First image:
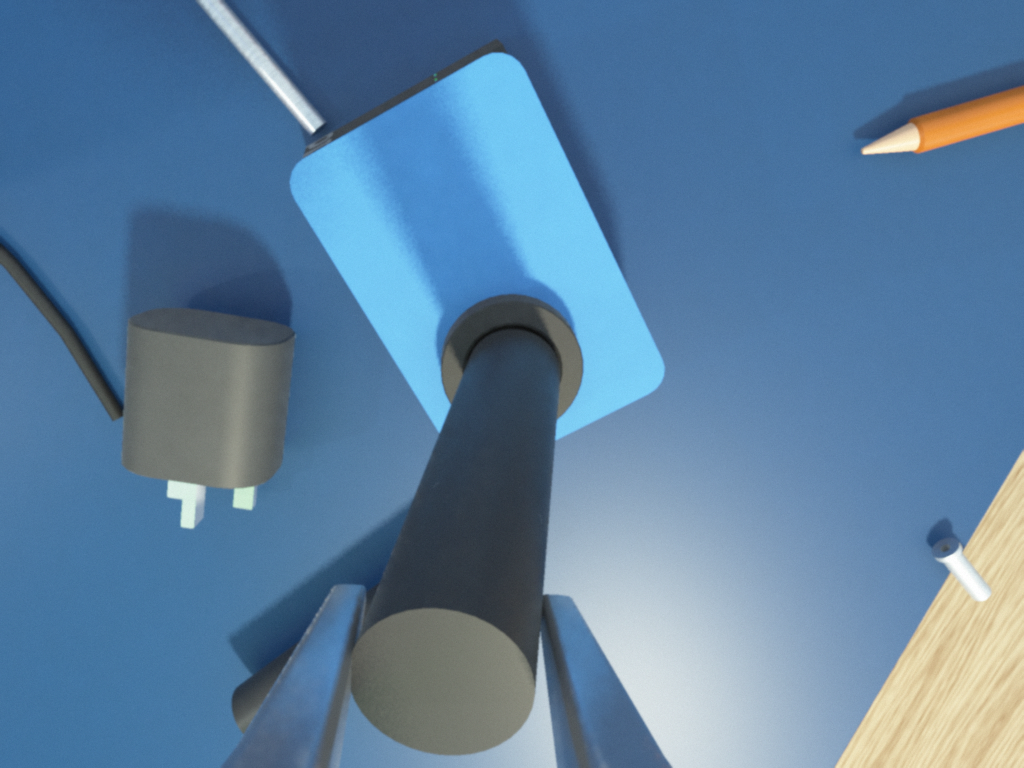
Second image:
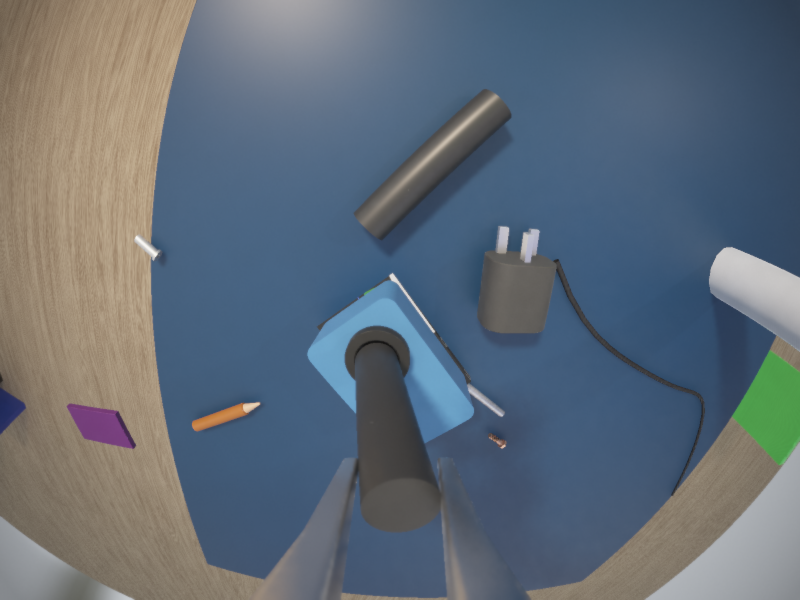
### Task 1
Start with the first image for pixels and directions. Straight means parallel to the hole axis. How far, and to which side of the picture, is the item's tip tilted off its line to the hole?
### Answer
9° to the right

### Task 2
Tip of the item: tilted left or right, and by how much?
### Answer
Right by 9°
